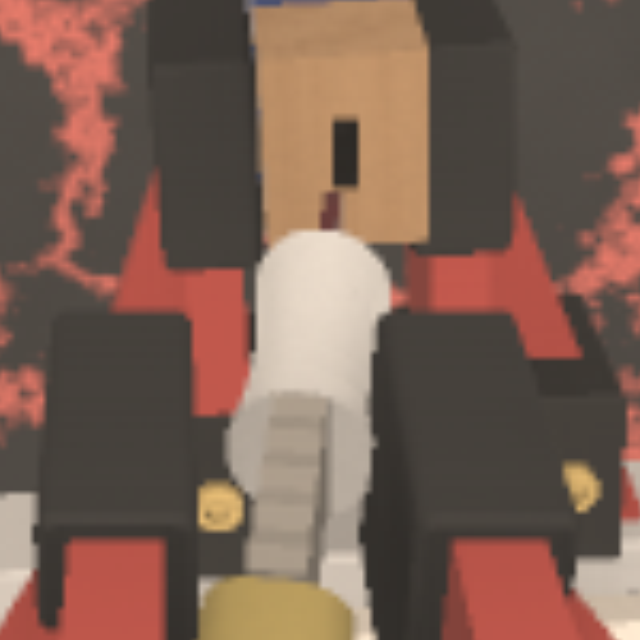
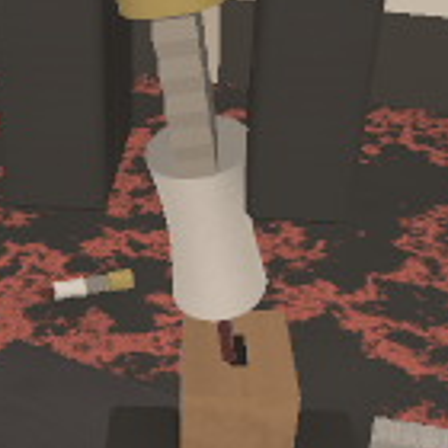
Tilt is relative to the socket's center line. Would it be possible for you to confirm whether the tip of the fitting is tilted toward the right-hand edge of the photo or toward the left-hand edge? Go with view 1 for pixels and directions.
It is tilted toward the right-hand edge.

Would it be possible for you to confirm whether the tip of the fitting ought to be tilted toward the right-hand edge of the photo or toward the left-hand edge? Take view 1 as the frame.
It ought to be tilted toward the left-hand edge.

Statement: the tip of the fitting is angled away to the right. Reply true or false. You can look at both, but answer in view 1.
true

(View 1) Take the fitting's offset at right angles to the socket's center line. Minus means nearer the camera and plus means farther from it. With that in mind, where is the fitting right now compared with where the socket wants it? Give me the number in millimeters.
+3.1 mm

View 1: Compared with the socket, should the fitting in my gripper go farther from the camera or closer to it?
It should go closer to the camera.

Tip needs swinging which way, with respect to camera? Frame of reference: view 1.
Away from the camera.

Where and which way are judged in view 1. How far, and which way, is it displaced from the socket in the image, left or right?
1.7 mm left

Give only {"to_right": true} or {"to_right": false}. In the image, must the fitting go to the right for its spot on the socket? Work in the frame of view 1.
{"to_right": true}
